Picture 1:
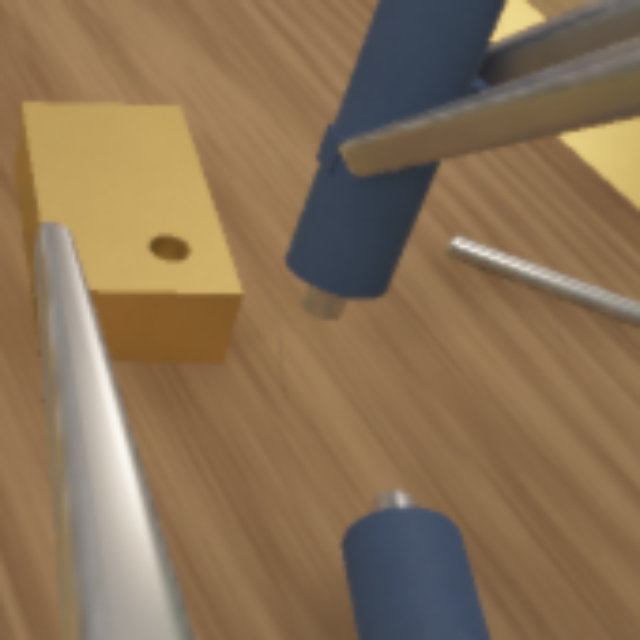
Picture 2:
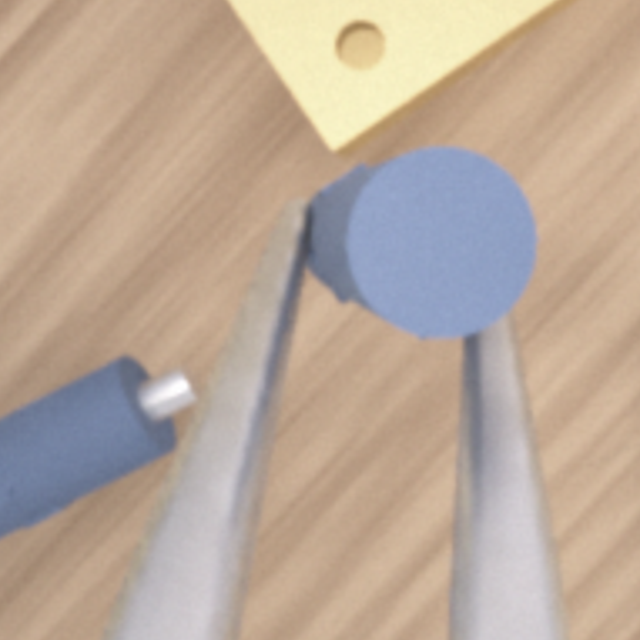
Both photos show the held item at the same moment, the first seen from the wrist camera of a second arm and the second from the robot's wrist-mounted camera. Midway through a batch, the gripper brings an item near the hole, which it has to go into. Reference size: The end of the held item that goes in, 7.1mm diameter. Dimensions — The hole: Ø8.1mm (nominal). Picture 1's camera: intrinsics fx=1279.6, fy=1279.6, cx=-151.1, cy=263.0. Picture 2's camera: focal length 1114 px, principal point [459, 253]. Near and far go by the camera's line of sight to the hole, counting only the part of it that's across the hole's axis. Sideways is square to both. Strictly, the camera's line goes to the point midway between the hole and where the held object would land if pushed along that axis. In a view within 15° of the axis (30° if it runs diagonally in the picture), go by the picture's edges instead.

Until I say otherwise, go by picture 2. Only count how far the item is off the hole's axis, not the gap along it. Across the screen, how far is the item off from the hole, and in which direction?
1.3 mm to the left

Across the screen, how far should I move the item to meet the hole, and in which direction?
1.3 mm to the right

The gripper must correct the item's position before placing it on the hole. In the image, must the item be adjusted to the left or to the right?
To the right

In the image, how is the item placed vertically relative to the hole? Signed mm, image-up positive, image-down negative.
-30.2 mm

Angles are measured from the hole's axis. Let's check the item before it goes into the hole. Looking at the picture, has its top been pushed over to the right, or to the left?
Right

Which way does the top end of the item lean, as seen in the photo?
Right
